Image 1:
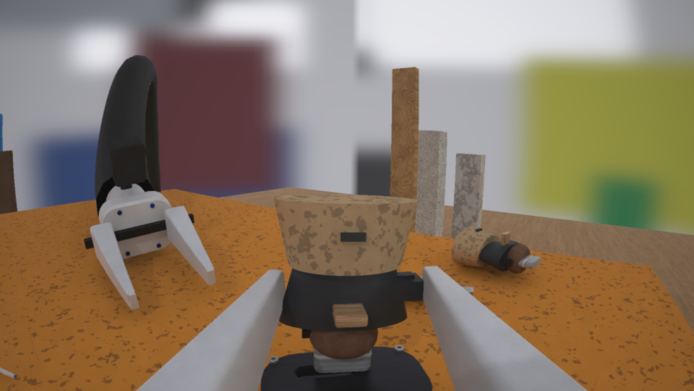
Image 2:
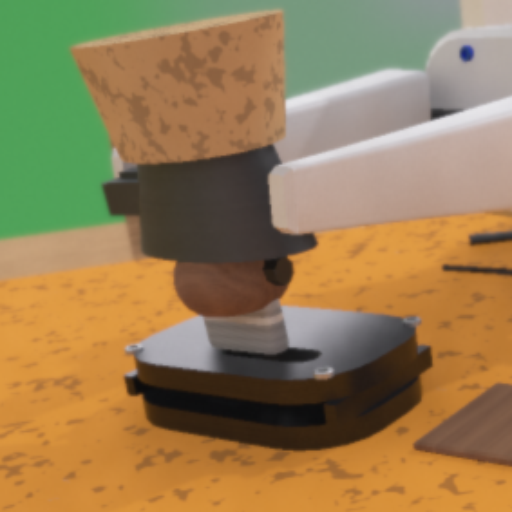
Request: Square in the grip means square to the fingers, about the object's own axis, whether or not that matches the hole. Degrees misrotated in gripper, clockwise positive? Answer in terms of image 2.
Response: -8.2°
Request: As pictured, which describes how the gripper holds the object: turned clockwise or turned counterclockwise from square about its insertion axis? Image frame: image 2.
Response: It's held turned counterclockwise from square.
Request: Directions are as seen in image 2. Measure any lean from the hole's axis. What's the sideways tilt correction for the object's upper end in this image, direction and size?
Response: Right, 3.9°
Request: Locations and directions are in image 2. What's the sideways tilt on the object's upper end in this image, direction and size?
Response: Left, 3.9°
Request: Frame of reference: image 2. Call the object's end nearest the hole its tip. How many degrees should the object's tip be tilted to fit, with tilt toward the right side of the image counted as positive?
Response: -3.9°
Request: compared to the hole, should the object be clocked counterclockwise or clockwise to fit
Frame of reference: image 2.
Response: counterclockwise
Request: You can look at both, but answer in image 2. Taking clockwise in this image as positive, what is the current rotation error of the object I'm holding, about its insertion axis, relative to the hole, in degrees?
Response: +3.2°
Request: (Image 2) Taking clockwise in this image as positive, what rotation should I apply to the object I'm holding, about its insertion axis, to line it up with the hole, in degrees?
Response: -3.2°
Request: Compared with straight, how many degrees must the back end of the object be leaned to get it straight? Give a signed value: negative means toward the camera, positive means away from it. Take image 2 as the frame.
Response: +1.6°
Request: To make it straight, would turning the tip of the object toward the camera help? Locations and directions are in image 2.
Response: Yes
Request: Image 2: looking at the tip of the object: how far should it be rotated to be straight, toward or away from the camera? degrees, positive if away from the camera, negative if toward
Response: -1.6°
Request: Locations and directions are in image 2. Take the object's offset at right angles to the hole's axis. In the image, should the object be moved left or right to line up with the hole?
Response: Right
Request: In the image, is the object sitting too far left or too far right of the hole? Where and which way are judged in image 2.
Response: Left
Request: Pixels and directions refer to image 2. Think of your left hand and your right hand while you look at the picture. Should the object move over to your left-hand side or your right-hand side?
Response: It should move over to the right-hand side.
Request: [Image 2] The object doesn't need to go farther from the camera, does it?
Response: No, it doesn't.
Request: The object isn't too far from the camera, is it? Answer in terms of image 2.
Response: Yes, it is.
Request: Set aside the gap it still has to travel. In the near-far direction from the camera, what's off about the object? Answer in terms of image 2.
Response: It's too far from the camera.
